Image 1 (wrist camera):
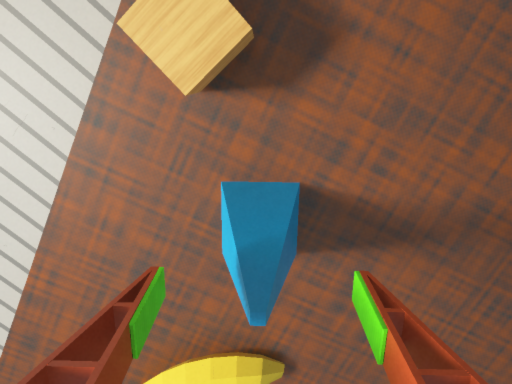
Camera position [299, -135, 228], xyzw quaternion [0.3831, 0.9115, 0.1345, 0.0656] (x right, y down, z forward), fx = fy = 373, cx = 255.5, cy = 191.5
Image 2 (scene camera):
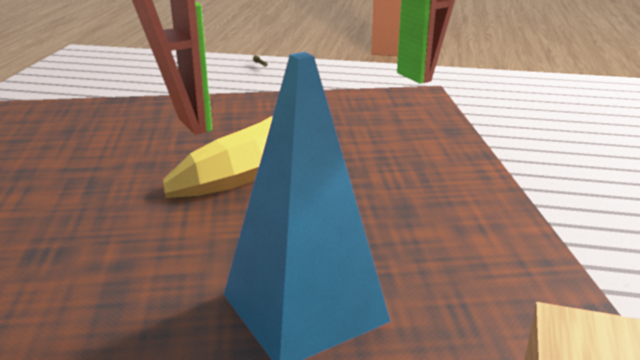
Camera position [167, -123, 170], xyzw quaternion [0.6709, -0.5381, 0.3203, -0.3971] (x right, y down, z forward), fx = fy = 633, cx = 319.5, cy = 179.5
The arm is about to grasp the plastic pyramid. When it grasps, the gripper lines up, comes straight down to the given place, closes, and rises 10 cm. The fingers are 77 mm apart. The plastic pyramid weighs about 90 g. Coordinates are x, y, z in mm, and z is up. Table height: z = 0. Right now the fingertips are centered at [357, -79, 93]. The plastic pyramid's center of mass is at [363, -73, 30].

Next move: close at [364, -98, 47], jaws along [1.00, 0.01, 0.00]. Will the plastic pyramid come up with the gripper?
No
